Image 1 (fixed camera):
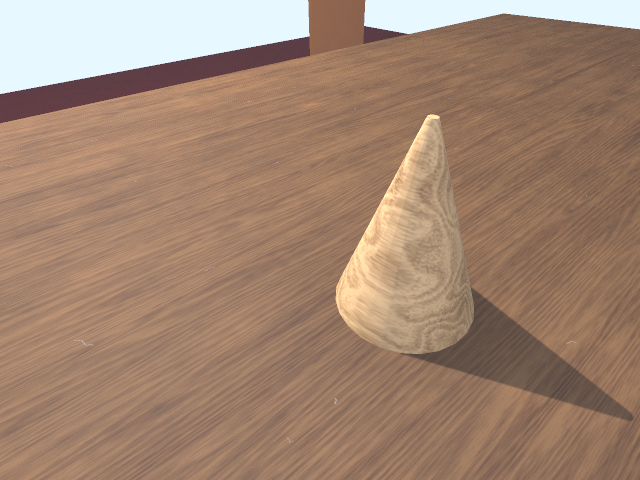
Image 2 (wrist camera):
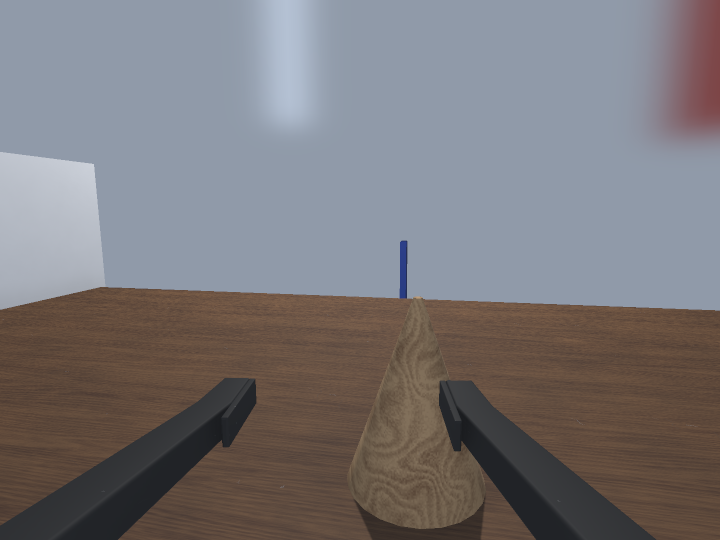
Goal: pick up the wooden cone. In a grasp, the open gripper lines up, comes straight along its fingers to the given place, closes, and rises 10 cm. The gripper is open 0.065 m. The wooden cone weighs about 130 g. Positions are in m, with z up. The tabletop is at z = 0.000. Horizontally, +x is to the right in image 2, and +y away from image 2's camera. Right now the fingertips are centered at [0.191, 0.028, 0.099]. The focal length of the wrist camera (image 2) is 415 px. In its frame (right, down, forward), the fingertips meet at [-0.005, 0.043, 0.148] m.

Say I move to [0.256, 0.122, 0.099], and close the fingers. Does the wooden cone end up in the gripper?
No.

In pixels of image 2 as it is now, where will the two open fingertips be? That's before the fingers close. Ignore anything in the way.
[408, 320] and [521, 321]

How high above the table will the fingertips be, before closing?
0.099 m

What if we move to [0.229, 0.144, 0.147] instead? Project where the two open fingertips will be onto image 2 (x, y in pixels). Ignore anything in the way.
[361, 235] and [467, 235]

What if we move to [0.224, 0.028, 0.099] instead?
[349, 390] and [533, 392]

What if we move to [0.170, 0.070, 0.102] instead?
[234, 345] and [376, 346]

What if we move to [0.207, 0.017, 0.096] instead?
[298, 412] and [495, 414]

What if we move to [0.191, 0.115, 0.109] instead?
[293, 306] and [409, 306]

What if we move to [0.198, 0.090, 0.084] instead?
[301, 365] and [429, 367]

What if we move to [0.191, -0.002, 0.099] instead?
[231, 434] and [458, 438]

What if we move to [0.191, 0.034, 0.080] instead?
[262, 431] and [434, 434]
